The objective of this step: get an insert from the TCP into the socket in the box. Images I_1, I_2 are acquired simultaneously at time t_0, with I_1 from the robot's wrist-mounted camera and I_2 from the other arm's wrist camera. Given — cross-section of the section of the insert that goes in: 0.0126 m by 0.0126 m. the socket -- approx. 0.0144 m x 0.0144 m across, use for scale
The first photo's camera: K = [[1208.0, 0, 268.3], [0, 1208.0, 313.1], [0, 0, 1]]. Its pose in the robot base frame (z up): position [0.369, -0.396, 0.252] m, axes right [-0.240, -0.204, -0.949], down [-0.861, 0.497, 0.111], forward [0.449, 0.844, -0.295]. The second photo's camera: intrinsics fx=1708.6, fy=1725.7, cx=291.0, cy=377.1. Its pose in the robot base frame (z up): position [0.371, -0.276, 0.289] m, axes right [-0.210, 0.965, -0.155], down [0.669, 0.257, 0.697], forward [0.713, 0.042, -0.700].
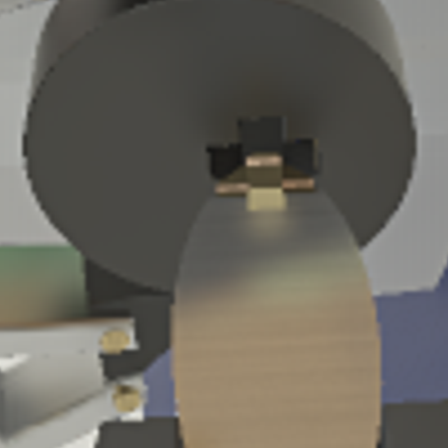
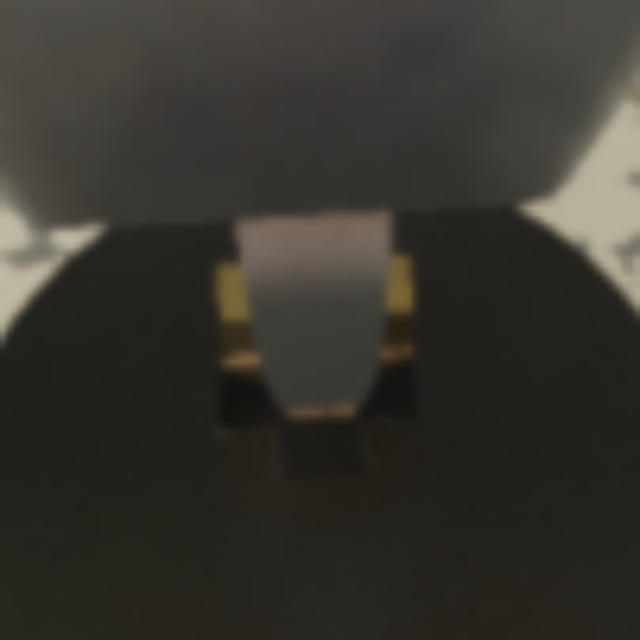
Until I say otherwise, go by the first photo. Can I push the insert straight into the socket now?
Yes. It's lined up and straight, so guide it straight in.

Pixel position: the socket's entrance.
(263, 161)

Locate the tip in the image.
(264, 170)

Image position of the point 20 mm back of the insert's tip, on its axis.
(271, 279)

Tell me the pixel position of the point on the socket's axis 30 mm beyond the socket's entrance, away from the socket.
(274, 327)

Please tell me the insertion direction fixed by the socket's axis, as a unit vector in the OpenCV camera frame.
[-0.04, -0.74, 0.67]

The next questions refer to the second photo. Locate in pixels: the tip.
(319, 371)

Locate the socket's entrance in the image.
(318, 385)

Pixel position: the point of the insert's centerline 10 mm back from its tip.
(315, 291)

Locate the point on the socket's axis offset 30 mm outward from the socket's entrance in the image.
(302, 112)

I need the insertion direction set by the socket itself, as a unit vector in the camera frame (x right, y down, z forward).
[0.04, 0.52, 0.85]

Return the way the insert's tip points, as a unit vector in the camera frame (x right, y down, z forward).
[0.04, 0.52, 0.85]

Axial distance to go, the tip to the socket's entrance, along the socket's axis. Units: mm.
1.9 mm

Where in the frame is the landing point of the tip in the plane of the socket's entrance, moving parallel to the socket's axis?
(319, 385)

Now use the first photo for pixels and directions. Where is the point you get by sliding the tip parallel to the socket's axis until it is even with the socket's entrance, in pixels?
(263, 161)

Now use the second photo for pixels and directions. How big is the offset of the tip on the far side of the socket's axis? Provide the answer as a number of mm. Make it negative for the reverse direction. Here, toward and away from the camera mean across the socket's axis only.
0.0
